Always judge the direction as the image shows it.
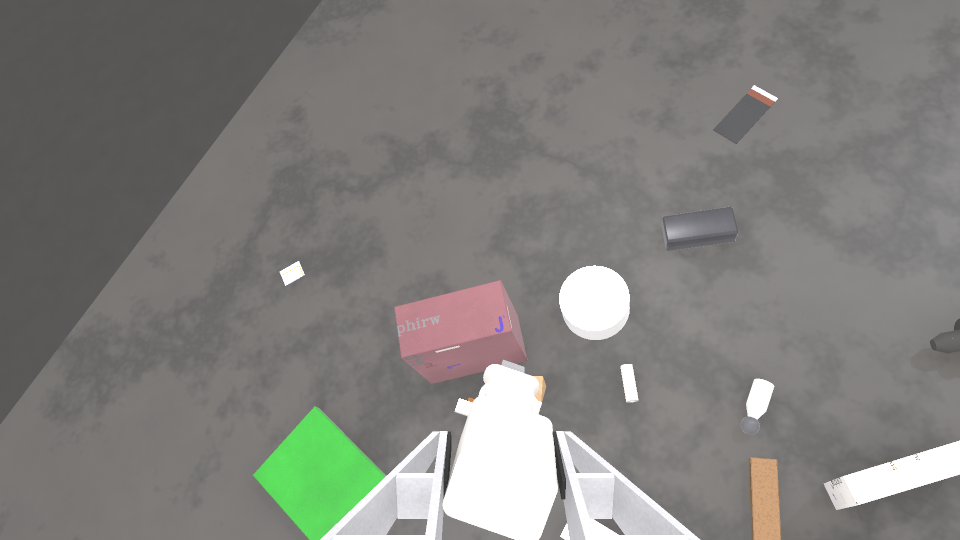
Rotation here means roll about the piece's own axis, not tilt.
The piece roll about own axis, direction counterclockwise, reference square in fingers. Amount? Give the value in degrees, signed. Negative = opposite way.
-18
